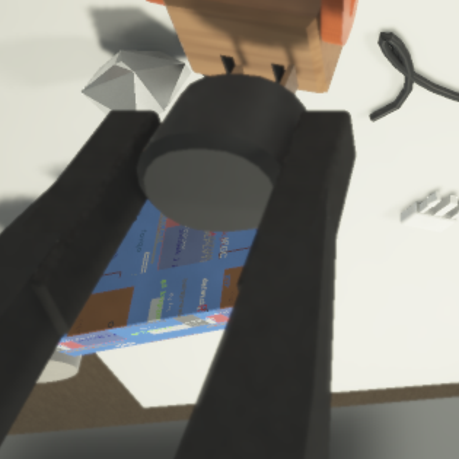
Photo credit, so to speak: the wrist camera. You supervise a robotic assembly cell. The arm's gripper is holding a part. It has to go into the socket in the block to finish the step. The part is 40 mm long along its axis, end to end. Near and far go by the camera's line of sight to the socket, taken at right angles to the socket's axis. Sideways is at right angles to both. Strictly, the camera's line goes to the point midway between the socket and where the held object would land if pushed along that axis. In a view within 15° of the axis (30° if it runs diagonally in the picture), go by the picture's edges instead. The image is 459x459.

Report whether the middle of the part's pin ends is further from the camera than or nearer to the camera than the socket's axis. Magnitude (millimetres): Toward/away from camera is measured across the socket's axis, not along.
nearer, 3 mm

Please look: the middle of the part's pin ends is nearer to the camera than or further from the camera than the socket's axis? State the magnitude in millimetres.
nearer, 3 mm

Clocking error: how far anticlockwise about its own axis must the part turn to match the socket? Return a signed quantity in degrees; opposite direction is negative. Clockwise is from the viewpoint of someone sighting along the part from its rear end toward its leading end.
-7

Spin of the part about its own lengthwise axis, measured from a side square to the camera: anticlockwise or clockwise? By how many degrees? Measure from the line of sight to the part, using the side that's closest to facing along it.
anticlockwise, 30 degrees

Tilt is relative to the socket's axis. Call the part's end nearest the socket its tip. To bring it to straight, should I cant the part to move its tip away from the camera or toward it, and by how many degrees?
Tip toward the camera, 20°

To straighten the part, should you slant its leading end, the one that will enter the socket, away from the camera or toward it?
toward

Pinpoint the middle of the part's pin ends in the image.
[268, 74]

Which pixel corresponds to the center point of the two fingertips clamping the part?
[235, 134]

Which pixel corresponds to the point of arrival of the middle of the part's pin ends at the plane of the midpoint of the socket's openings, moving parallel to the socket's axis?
[270, 68]

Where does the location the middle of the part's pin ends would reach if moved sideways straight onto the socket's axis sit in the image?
[252, 75]
